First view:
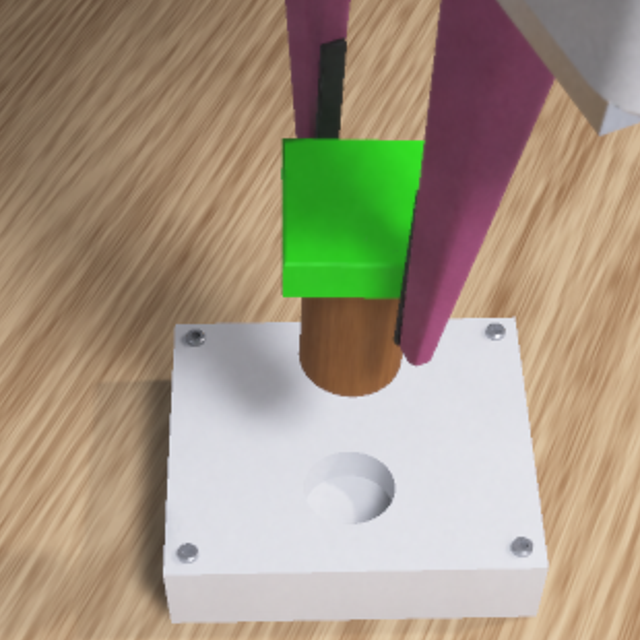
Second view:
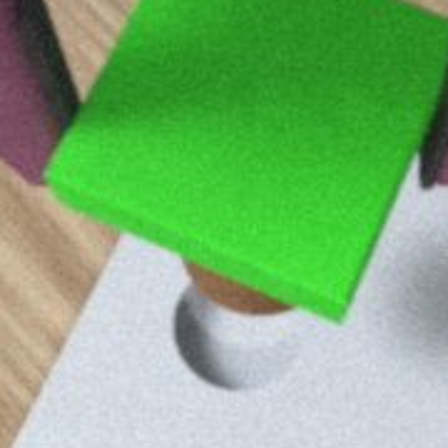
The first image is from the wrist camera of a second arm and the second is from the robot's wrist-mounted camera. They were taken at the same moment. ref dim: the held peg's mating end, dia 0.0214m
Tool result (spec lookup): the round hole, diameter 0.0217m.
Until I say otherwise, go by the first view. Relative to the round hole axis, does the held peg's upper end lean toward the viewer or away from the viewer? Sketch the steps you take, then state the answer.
If it were straight, the held peg would be seen about 43° from end-on
It's seen about 38° from end-on
Its upper end leans 43 - 38 = 5° toward the viewer, so its bottom points away from the viewer
Answer: Toward

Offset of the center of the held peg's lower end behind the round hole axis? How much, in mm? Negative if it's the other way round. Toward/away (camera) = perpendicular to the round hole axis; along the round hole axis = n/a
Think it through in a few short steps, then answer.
The first view: bottom at (349, 359), round hole at (349, 487)
The second view: bottom at (260, 239), round hole at (237, 326)
Let g be the gap along the axis, d the offset away from the first view's camera, and s the offset to the right in the first view
s ≈ -0.7 mm
In the first view it looks 26.3 mm out along the axis: 0.62 g + 0.79 d = 26.3
In the second view it looks -1.4 mm across the axis (right is positive): 0.99 d - 0.11 s = -1.4
Solving: g = 44.3 mm, d = -1.5 mm
Answer: -1.5

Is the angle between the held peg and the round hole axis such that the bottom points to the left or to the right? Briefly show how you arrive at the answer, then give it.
Bottom at (349, 359)
30 mm back along its center line: (360, 260)
If it were straight, that would be at (352, 248)
The difference has a component of 8.3 px to the right
At about 5.31 px/mm, that's 8.3 / 5.31 = 1.6 mm
Its upper end leans asin(1.6 / 30) = 3° that way, so its bottom points to the left
Answer: Left
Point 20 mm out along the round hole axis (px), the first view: (351, 431)
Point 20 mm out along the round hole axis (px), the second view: (249, 296)
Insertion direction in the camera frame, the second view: [-0.11, 0.31, 0.95]
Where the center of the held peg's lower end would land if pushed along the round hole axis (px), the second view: (231, 318)
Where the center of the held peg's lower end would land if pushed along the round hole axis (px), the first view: (346, 492)
